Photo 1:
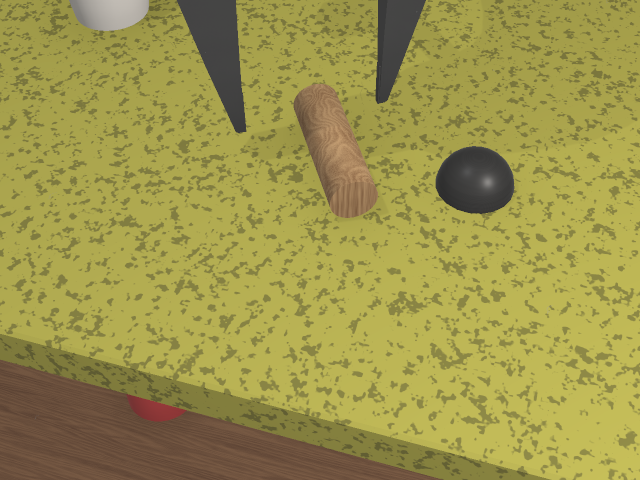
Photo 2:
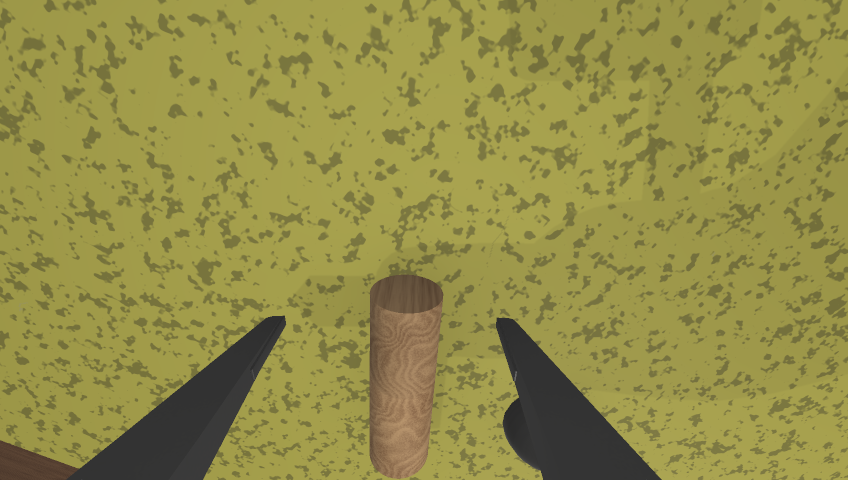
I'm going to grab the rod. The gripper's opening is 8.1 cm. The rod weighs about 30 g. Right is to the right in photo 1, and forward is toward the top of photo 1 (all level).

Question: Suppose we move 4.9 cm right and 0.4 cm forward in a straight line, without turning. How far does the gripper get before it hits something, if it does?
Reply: About 3.3 cm
